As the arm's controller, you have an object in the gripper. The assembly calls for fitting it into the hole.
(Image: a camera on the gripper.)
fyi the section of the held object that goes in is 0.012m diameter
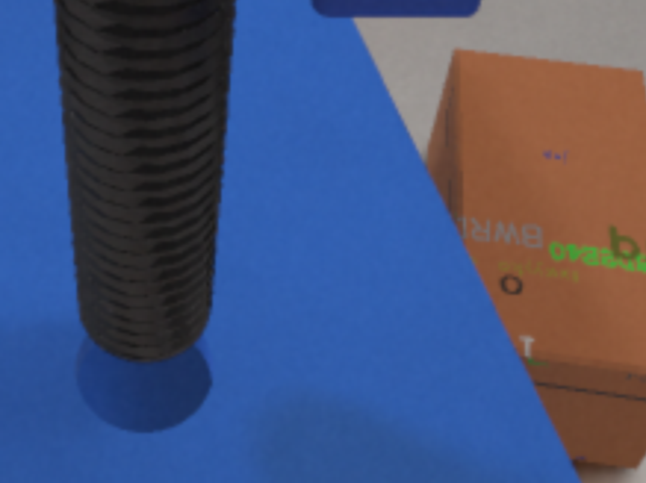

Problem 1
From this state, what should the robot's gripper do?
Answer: It's lined up and straight, so slide it straight in.
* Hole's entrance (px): (144, 366)
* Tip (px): (145, 305)
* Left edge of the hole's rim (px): (75, 367)
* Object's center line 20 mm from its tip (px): (145, 163)
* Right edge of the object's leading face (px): (210, 305)
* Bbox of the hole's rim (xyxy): [75, 306, 213, 432]
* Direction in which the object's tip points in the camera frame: [0.00, 0.70, 0.71]
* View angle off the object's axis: 31°
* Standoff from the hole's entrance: 11.0 mm
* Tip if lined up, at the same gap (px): (144, 304)
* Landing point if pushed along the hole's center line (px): (145, 367)
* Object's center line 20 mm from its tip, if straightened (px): (144, 163)
